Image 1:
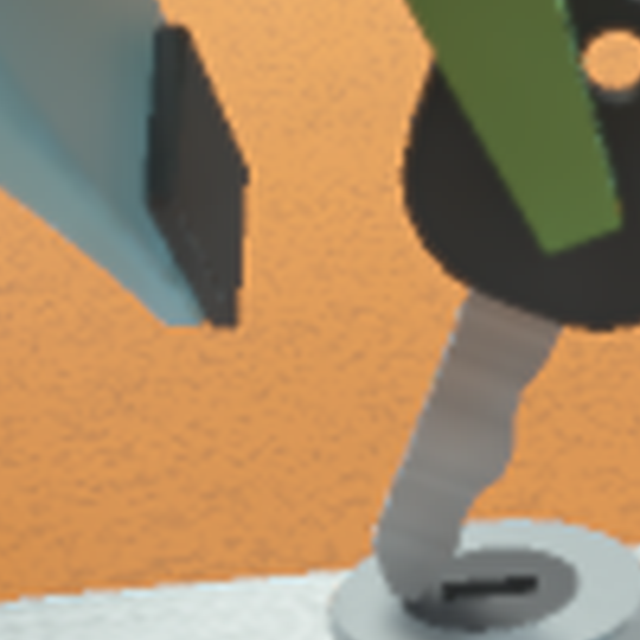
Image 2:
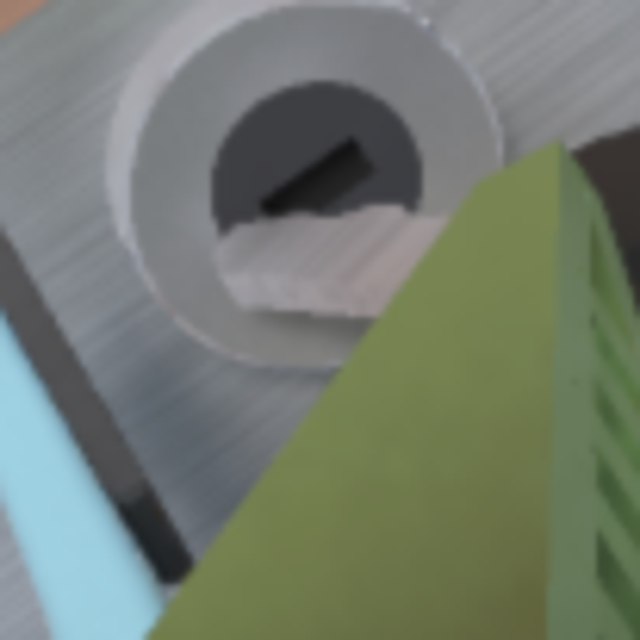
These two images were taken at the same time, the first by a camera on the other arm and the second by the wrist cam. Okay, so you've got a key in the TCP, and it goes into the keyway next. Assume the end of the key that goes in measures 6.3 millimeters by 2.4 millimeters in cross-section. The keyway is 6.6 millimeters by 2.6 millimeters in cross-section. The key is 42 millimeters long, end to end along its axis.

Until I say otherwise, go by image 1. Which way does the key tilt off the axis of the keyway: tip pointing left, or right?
left
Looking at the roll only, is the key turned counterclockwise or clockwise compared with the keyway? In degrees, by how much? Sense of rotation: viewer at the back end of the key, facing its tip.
clockwise, 2 degrees
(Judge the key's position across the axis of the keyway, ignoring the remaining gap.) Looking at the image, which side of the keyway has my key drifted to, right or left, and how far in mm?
Left, 5.8 mm
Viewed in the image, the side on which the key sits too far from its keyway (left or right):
Left
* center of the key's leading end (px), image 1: (403, 589)
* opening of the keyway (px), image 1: (490, 588)
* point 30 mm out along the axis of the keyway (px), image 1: (439, 142)
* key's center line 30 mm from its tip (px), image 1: (567, 181)
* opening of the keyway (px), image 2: (317, 186)
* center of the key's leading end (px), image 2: (236, 251)
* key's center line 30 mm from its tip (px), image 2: (574, 271)
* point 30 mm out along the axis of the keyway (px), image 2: (449, 354)
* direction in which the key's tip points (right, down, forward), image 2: [-0.61, 0.01, 0.79]
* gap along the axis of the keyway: 0.6 mm
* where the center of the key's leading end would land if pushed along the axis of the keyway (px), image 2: (234, 248)
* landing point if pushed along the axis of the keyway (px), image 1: (404, 597)
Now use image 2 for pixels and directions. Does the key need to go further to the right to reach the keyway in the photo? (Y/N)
Y
